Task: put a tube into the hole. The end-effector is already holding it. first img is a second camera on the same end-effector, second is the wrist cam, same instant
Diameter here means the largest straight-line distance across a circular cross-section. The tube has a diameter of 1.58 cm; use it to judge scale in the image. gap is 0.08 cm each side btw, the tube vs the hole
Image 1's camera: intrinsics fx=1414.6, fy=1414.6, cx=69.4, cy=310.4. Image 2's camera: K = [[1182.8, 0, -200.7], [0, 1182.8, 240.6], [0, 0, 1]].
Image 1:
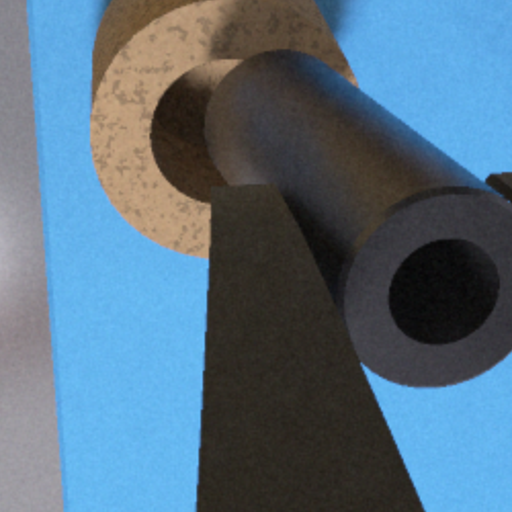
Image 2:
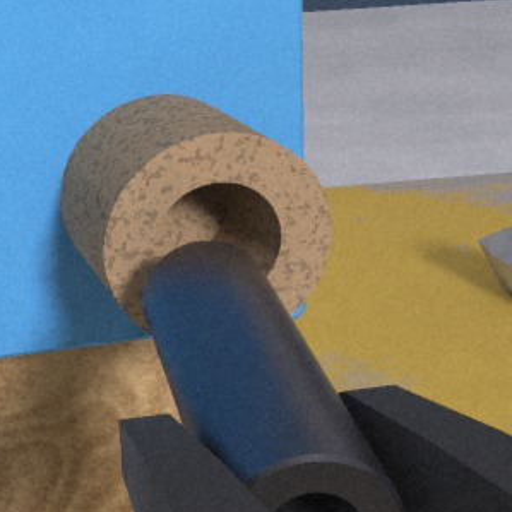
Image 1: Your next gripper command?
Tilt the tube's back end 8 degrees to the left, pivoting on its tip. Move the tube 6 mm to the left and 2 mm further from the camera. Then slide it straight in.
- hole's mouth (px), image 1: [226, 134]
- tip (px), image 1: [277, 123]
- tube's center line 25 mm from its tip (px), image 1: [344, 191]
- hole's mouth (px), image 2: [217, 243]
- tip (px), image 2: [204, 296]
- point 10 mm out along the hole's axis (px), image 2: [243, 267]
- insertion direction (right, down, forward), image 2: [0.00, -0.30, 0.95]
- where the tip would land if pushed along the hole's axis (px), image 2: [183, 274]
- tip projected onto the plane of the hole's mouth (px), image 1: [269, 99]
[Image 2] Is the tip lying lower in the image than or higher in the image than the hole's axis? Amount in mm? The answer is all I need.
lower, 4 mm
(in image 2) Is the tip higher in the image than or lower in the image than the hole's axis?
lower
